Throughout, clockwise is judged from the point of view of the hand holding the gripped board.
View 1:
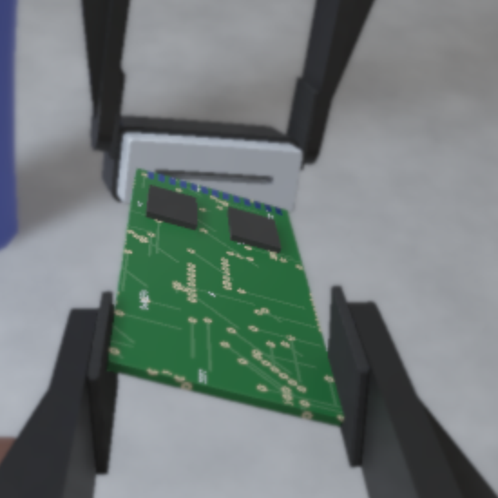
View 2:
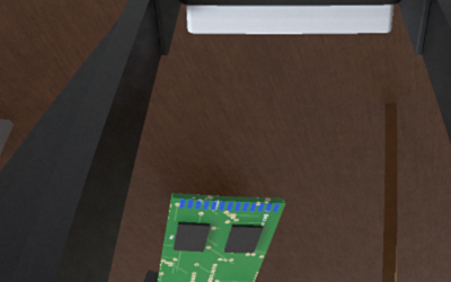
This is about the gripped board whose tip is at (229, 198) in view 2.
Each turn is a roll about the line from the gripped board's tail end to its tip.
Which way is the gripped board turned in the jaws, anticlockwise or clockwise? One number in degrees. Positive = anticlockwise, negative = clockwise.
-17.9
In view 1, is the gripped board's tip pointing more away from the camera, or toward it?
Away
